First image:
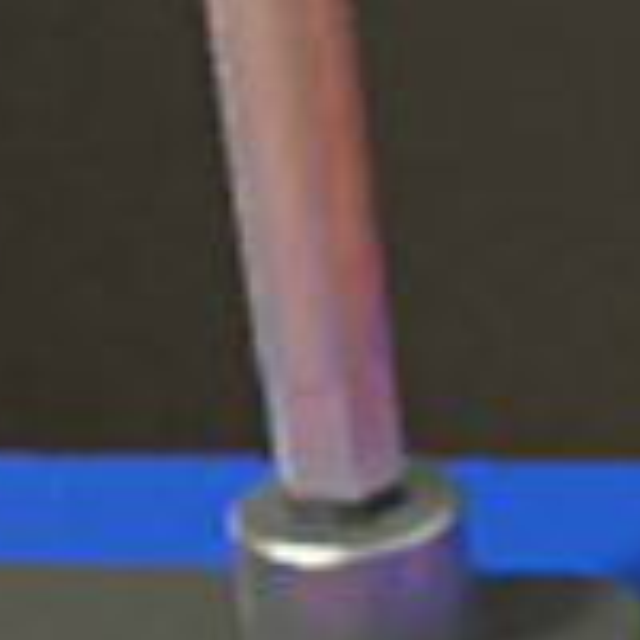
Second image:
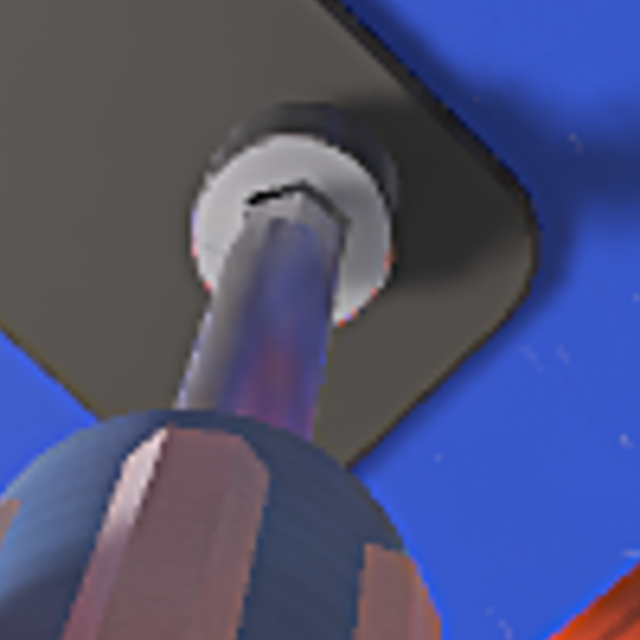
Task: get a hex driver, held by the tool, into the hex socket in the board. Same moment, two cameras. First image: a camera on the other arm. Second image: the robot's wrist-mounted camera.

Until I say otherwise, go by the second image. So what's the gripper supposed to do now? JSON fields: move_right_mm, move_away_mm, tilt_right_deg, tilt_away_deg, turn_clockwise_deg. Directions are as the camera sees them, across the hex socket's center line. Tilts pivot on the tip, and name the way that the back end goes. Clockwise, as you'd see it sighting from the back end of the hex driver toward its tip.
{"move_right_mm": 0.1, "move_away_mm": -0.1, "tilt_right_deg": 0, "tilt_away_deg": 0, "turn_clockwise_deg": 0}
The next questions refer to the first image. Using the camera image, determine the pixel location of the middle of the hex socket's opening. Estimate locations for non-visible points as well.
[346, 500]
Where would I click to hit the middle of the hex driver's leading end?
[341, 479]
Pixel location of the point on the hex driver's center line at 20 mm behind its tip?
[309, 231]
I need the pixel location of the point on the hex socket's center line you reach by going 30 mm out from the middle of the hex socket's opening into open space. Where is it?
[296, 124]
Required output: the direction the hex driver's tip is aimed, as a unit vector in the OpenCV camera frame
[0.09, 0.87, 0.49]
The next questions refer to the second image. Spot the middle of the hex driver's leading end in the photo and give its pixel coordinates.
[289, 243]
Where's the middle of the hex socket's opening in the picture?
[292, 237]
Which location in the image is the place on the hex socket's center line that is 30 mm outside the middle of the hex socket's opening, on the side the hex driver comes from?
[263, 347]
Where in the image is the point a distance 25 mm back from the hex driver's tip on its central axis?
[266, 333]
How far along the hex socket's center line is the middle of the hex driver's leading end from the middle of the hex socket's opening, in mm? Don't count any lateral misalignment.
1.8 mm
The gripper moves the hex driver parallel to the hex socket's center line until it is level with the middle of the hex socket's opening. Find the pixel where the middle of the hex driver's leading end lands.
[290, 238]
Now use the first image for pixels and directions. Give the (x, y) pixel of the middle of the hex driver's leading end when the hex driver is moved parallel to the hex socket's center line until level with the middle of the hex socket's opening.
[344, 500]
